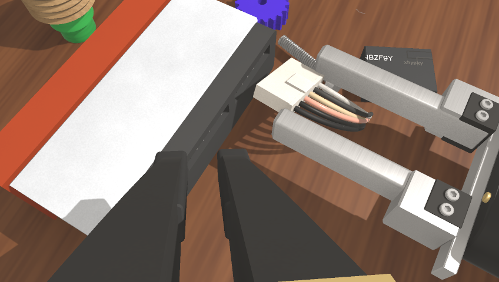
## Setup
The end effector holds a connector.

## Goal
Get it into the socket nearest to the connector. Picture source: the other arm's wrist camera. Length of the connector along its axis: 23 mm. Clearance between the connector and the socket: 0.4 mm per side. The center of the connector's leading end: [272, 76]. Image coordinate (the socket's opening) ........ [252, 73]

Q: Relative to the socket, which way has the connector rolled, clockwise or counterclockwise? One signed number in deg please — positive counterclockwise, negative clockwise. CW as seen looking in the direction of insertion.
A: -23
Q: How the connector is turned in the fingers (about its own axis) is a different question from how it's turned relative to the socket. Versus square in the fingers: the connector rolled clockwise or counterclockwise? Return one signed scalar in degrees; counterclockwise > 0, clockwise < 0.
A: -20
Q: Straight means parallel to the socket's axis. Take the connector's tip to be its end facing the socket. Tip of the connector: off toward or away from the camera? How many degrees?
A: Away, 3°
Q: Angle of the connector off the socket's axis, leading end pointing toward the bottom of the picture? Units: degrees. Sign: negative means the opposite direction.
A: -4
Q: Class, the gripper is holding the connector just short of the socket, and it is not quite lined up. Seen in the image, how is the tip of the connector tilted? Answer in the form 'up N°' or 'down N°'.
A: up 4°
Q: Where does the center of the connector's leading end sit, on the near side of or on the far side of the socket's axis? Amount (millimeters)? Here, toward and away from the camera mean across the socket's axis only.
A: 2.9 mm to the far side
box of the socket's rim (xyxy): [234, 43, 270, 104]
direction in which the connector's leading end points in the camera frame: [-0.81, -0.52, 0.27]
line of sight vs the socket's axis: 73 degrees
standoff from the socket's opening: 10.3 mm
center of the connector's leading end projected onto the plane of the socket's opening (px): [256, 68]
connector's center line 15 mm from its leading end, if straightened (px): [296, 87]
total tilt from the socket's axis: 5 degrees
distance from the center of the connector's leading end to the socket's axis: 4.4 mm
